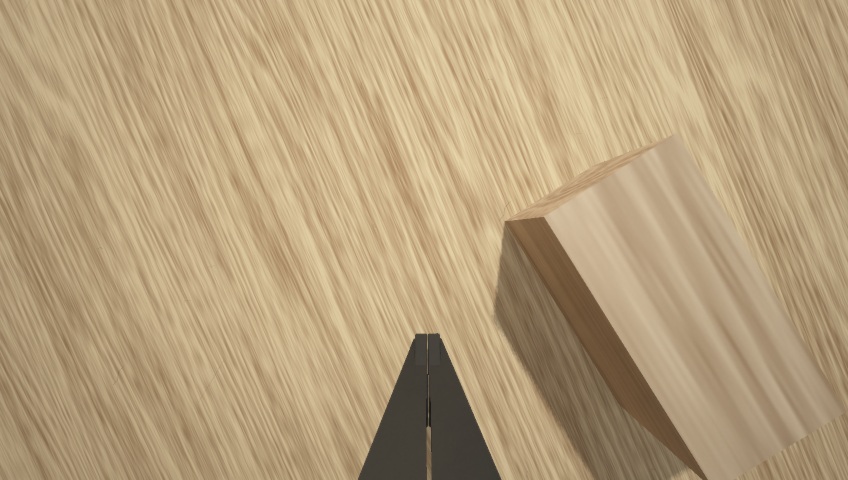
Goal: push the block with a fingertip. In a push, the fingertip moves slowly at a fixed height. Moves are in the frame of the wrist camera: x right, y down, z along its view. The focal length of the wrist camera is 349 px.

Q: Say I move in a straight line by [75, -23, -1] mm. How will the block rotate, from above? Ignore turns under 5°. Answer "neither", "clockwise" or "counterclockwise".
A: neither

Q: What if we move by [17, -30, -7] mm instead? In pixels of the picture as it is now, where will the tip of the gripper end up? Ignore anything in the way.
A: [470, 277]

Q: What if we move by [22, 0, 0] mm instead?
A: [480, 347]

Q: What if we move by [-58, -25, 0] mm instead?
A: [290, 287]
